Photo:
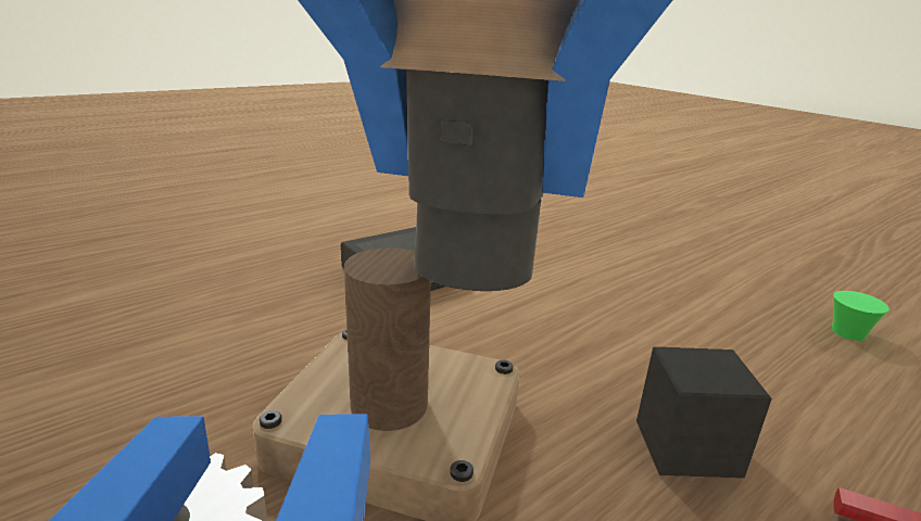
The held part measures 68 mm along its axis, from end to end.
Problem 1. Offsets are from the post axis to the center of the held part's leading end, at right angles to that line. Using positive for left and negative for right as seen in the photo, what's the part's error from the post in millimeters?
-22 mm
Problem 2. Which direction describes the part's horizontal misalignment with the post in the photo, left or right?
Right
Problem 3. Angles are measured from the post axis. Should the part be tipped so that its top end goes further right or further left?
left
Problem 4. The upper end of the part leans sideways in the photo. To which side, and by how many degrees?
Right, 2°
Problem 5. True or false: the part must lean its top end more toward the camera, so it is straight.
True
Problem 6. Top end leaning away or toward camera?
away
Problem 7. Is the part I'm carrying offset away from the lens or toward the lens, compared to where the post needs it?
It's offset toward the lens.
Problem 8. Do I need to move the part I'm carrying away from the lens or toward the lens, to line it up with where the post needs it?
I need to move it away from the lens.
